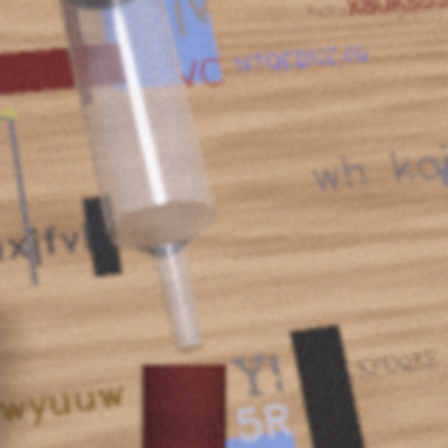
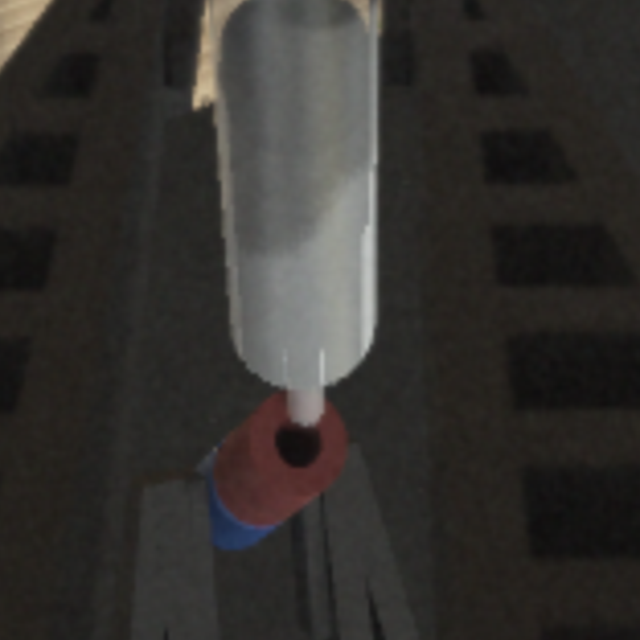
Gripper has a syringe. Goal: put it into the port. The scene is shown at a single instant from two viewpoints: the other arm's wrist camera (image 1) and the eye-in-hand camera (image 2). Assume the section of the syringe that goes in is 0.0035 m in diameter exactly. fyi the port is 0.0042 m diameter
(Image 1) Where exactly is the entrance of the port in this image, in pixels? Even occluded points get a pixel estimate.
[184, 364]

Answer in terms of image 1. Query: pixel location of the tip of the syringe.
[191, 348]

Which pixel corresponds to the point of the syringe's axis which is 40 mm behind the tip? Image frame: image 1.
[115, 21]

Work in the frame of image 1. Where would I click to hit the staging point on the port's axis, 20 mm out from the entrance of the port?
[184, 169]

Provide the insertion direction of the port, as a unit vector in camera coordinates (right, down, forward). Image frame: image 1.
[0.00, 1.00, -0.04]

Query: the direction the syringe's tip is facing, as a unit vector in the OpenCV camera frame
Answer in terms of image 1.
[0.22, 0.91, -0.34]

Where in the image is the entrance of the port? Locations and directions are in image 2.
[298, 441]

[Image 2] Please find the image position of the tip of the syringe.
[305, 410]

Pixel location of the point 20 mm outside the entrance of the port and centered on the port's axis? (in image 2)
[369, 381]

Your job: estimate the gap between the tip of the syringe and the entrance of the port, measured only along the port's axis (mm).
1.6 mm

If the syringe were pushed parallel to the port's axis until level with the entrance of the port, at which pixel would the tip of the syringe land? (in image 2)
[300, 414]

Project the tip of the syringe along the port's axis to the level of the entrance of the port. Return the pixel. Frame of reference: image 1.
[191, 364]

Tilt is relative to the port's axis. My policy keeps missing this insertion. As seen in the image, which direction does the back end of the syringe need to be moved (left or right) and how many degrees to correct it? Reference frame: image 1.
Right, 12.4 degrees

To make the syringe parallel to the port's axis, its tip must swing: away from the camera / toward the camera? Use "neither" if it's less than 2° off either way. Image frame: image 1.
away

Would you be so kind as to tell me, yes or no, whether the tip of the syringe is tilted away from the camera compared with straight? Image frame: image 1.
No

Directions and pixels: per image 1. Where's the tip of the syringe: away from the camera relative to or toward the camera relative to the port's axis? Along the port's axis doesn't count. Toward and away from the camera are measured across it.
away

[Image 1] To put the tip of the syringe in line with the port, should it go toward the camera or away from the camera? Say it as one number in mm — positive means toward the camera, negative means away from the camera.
2.1

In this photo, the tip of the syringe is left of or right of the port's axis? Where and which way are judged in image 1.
right
